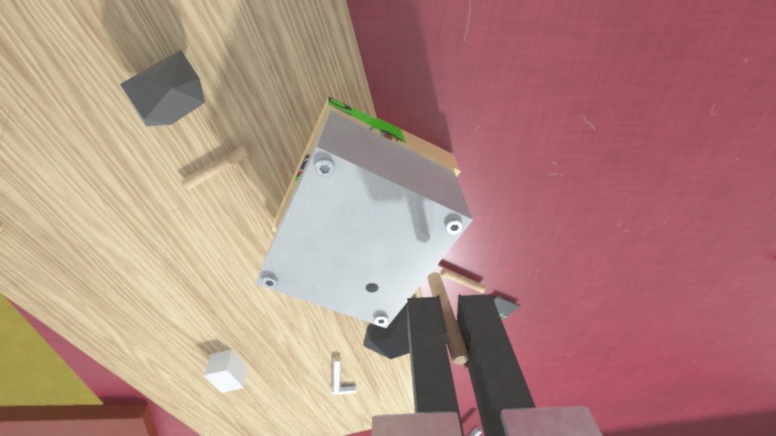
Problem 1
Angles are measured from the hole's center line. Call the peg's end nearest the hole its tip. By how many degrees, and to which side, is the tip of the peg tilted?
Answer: 5.6° to the left
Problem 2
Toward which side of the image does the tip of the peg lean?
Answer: Left
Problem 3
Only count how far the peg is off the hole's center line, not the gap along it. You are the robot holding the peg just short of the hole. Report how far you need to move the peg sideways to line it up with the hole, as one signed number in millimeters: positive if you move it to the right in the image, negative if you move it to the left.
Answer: -26.5 mm
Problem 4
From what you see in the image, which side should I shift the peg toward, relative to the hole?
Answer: The left
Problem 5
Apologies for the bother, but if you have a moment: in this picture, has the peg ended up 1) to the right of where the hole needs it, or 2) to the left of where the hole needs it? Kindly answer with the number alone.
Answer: 1
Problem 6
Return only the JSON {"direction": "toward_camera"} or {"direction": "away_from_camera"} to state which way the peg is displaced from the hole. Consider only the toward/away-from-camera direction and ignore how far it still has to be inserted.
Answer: {"direction": "toward_camera"}
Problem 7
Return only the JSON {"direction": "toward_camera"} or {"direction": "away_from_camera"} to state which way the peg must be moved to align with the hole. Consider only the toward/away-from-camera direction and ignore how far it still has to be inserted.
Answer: {"direction": "away_from_camera"}
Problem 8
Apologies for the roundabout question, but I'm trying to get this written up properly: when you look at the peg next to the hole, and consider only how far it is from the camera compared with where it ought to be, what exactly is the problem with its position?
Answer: It's too close to the camera
